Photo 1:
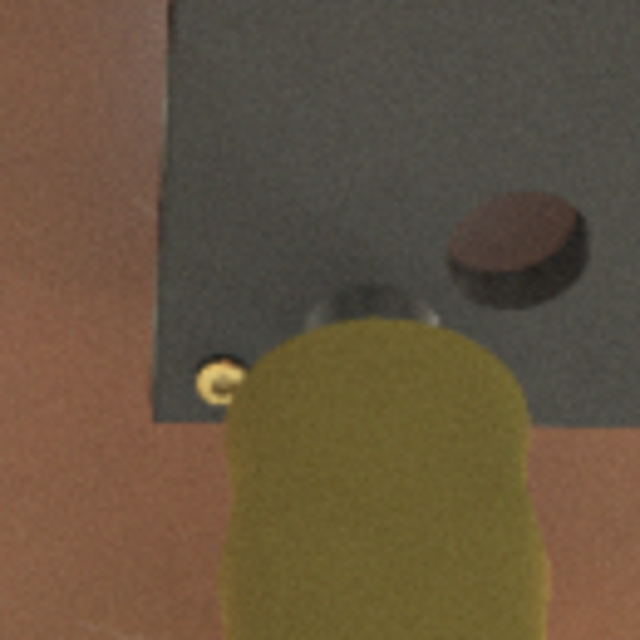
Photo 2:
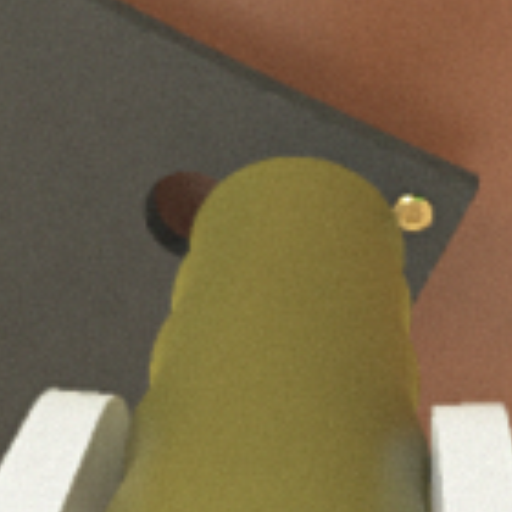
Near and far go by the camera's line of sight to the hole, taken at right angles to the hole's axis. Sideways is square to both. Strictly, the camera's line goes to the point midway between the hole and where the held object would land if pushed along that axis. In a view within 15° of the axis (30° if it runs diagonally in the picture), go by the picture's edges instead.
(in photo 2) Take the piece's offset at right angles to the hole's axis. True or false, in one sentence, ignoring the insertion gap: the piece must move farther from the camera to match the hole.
True, it must move farther from the camera.
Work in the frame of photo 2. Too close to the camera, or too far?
Too close.
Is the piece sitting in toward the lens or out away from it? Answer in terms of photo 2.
in
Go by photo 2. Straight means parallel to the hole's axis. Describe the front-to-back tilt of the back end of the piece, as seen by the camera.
Leaning toward the camera
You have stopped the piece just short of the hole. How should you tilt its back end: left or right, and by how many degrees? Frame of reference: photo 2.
Left, 5°
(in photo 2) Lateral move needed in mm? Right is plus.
-11.2 mm
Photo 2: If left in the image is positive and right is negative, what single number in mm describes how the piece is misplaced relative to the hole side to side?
-11.2 mm
